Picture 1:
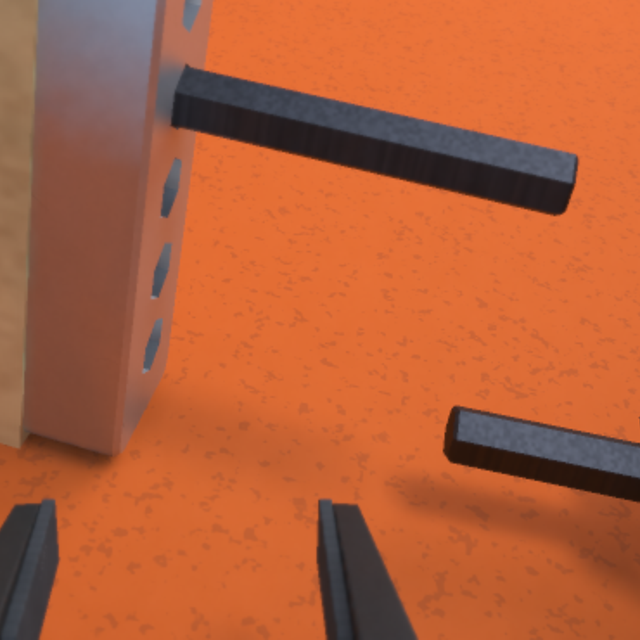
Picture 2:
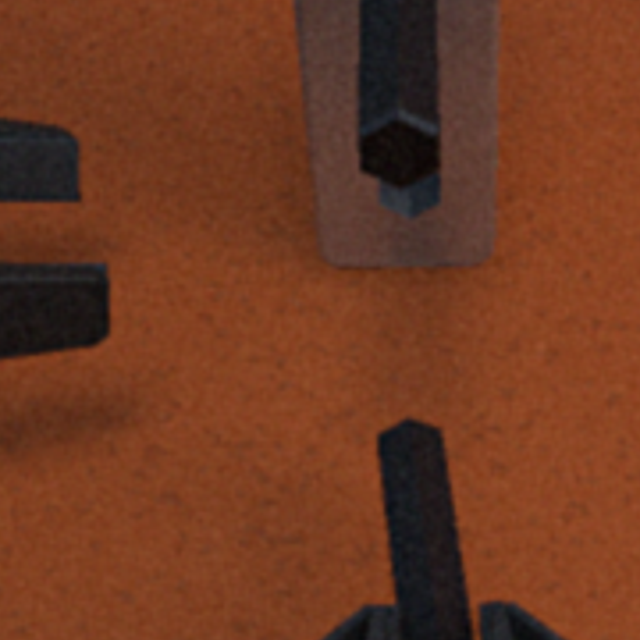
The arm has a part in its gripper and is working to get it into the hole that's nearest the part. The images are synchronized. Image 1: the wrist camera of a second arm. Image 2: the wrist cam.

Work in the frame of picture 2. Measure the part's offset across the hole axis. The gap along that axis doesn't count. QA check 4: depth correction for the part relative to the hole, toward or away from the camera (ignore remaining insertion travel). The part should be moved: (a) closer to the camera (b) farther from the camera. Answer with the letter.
a
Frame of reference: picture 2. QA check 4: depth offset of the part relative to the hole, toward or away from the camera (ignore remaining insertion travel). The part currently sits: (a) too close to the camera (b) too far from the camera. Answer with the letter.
b
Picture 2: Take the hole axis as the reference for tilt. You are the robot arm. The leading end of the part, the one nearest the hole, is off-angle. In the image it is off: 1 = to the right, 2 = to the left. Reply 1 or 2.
2
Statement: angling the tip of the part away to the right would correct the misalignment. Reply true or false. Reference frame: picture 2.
true
